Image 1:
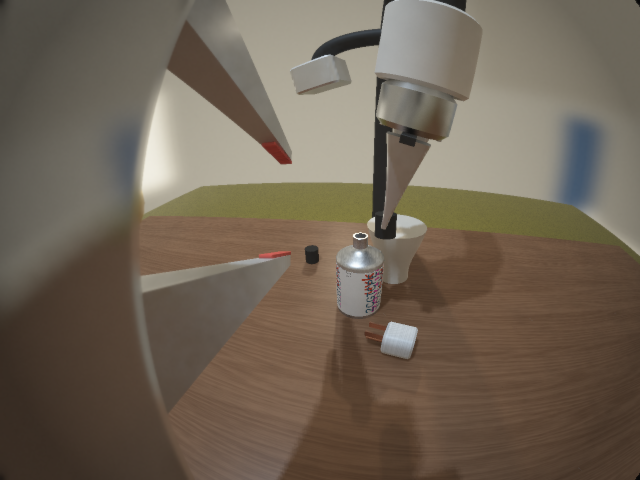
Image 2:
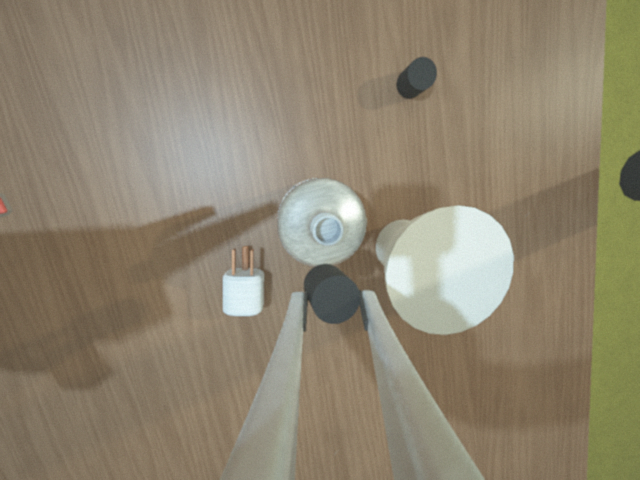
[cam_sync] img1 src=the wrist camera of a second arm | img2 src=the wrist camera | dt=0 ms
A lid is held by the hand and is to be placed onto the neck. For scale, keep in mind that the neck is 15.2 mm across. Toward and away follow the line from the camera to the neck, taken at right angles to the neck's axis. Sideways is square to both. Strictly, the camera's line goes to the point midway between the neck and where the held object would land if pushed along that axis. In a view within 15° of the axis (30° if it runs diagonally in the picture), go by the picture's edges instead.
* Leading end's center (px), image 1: [385, 235]
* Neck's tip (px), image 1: [360, 235]
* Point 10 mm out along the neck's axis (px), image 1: [360, 226]
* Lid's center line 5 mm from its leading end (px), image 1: [385, 230]
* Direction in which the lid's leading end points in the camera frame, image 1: [0.05, 0.94, 0.34]
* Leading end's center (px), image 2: [324, 284]
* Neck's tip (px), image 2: [328, 230]
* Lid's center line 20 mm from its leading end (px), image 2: [335, 298]
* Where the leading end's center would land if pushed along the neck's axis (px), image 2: [323, 281]
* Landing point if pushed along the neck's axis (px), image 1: [384, 240]

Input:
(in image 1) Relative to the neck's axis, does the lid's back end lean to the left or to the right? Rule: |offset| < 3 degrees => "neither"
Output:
neither

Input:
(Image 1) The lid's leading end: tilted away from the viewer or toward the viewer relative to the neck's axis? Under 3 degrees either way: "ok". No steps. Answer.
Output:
Toward

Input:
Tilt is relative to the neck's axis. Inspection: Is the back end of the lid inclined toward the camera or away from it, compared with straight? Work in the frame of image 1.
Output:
The back end is inclined 7° away from the camera.

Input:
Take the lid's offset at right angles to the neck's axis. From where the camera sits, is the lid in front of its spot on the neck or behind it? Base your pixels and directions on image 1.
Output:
in front

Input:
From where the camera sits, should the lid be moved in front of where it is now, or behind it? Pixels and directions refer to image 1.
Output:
behind
